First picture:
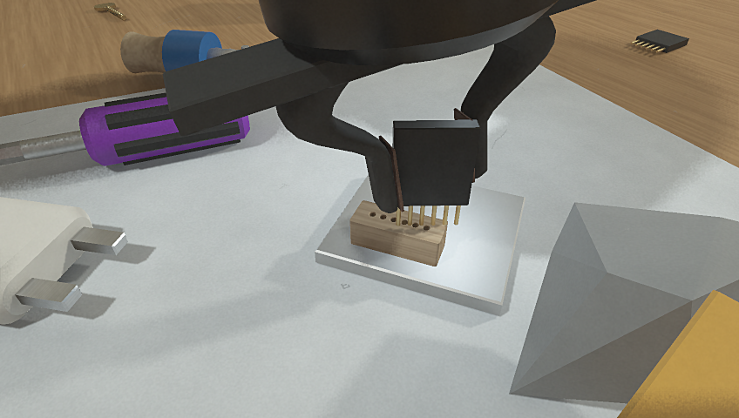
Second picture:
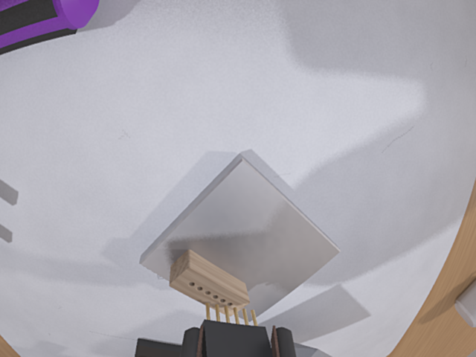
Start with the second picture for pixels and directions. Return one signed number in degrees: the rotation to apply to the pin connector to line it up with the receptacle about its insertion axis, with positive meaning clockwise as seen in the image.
22

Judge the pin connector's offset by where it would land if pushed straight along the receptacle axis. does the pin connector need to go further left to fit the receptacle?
yes

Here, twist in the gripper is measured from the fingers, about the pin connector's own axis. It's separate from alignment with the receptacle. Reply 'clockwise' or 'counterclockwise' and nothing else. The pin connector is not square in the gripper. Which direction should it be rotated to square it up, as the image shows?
counterclockwise

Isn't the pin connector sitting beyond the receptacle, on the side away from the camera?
Yes

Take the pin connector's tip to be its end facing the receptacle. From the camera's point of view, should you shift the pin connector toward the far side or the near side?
The near side
